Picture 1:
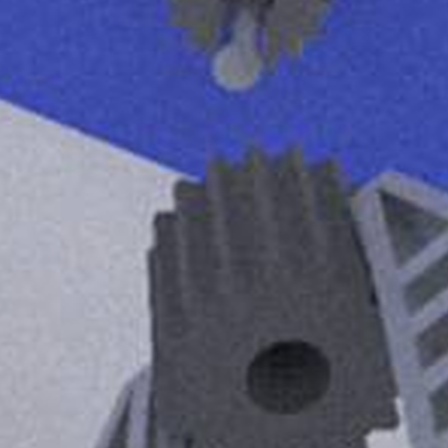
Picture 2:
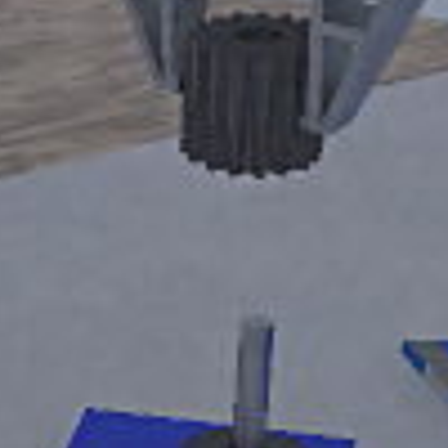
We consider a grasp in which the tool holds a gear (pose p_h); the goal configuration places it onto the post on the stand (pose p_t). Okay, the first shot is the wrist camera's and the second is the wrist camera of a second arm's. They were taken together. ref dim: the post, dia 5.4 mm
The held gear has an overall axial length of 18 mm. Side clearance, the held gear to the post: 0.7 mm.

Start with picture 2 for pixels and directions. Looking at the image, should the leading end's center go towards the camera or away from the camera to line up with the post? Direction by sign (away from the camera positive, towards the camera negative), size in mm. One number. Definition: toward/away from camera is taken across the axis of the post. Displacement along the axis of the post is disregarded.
5.4
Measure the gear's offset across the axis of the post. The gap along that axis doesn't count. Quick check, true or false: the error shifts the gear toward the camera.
True
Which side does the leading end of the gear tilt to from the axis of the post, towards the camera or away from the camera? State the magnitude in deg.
Away, 9°
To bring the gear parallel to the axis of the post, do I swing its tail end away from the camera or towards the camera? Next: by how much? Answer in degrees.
Away, 9°
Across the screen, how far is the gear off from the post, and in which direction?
3.1 mm to the left
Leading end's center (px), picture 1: (263, 245)
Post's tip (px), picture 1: (237, 66)
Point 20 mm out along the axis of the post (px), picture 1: (225, 149)
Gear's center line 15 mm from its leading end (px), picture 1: (283, 351)
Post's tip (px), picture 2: (257, 321)
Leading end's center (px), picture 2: (250, 149)
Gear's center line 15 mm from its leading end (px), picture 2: (257, 55)
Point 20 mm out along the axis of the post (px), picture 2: (267, 201)
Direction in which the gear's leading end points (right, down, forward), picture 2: [0.05, 0.87, 0.48]
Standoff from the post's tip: 29.5 mm
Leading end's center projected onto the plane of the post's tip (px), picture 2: (236, 331)
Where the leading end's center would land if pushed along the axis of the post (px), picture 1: (273, 106)
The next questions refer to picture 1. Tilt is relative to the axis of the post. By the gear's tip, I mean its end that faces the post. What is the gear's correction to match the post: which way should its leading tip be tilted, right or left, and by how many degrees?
Right, 9 degrees
